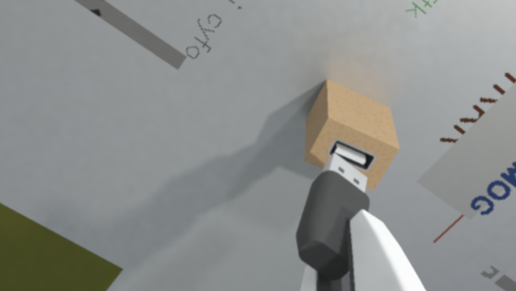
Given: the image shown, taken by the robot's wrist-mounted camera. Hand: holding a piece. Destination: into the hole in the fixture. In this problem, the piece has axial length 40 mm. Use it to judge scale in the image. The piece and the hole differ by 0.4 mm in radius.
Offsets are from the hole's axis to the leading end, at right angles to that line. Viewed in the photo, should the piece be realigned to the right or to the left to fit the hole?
Right
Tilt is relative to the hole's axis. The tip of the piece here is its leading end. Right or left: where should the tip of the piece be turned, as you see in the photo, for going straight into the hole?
left
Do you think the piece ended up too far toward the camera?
Yes
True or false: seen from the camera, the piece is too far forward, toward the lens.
True
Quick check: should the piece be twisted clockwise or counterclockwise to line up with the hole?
counterclockwise
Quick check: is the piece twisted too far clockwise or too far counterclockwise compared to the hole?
clockwise
